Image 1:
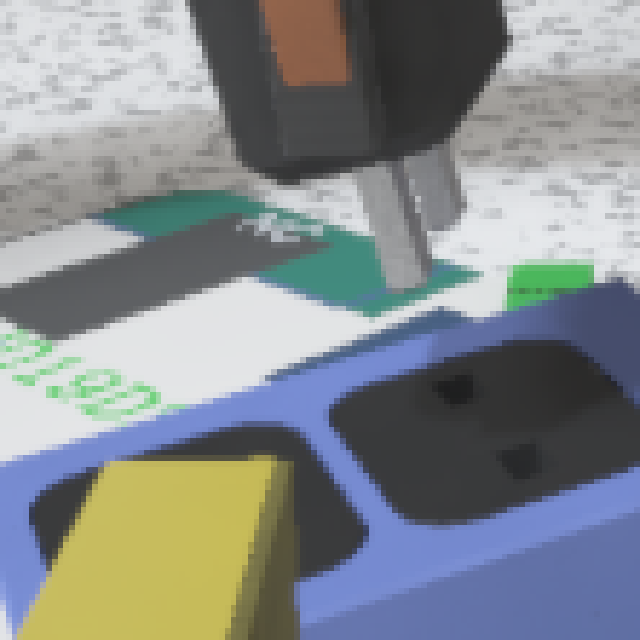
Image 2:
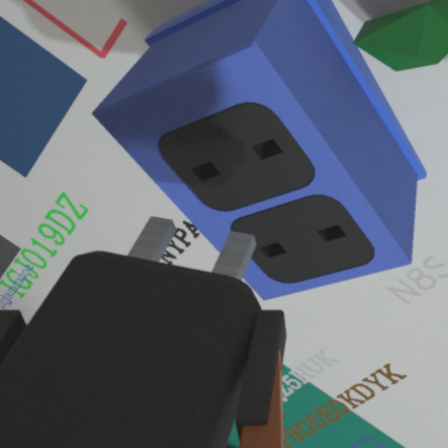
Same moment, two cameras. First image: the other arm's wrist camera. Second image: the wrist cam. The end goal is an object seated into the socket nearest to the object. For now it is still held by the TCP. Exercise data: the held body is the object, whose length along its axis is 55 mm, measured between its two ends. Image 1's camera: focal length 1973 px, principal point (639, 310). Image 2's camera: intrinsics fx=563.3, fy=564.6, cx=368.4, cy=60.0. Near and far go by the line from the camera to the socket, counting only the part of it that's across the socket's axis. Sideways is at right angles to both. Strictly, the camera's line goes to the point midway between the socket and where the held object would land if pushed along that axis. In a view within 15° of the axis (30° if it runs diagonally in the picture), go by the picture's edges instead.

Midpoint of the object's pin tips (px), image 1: (432, 251)
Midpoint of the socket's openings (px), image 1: (492, 423)
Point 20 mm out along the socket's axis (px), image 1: (464, 268)
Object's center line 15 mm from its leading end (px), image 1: (394, 126)
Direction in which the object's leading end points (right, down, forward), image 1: [0.25, 0.92, 0.31]
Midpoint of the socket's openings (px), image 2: (235, 160)
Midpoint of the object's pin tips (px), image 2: (203, 228)
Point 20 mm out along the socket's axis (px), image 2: (210, 214)
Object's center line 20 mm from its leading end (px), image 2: (166, 302)
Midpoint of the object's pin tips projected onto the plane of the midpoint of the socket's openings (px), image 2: (231, 170)
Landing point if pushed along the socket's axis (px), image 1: (463, 418)

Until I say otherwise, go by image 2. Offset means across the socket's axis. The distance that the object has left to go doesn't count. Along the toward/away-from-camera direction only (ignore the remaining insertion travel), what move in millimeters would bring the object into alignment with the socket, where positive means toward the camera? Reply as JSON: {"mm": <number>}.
{"mm": 4}

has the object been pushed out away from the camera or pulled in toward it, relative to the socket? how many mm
pushed out away from the camera, 4 mm

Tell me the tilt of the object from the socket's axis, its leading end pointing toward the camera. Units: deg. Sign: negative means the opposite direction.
9

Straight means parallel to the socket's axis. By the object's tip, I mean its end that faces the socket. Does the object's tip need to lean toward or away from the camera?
It needs to lean away from the camera.

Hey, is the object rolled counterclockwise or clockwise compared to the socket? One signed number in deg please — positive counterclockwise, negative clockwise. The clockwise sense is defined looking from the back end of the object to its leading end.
-28

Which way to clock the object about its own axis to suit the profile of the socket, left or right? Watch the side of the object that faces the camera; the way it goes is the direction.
Left

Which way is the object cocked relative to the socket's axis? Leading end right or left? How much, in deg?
1 deg right

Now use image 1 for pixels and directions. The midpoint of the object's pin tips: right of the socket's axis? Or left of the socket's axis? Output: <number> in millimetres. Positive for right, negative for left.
-3

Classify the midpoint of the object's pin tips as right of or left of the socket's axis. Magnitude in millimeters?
3 mm left
